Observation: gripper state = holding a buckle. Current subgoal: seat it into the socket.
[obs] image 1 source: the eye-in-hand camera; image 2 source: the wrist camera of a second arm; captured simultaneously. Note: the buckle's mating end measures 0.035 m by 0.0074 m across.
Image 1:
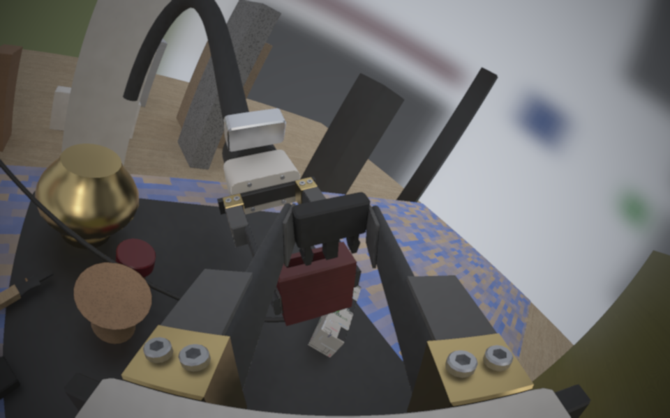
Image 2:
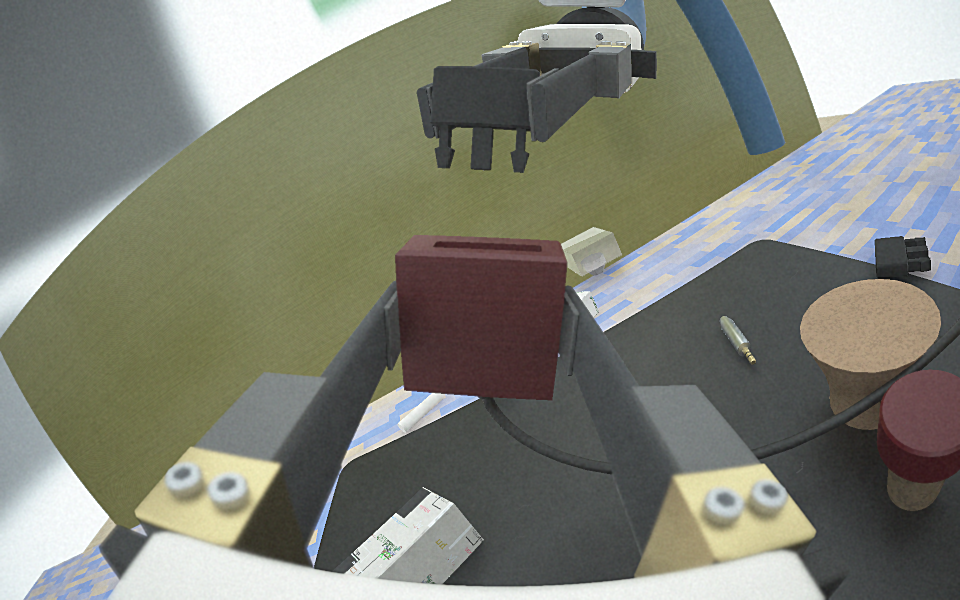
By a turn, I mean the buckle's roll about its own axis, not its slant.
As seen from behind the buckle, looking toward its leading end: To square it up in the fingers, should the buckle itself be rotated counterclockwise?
no
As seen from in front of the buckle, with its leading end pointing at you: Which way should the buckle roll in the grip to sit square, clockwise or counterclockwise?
counterclockwise
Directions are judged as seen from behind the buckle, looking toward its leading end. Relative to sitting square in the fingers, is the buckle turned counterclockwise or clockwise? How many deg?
counterclockwise, 21 deg
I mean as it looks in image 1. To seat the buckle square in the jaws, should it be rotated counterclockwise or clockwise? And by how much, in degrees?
clockwise, 21 deg
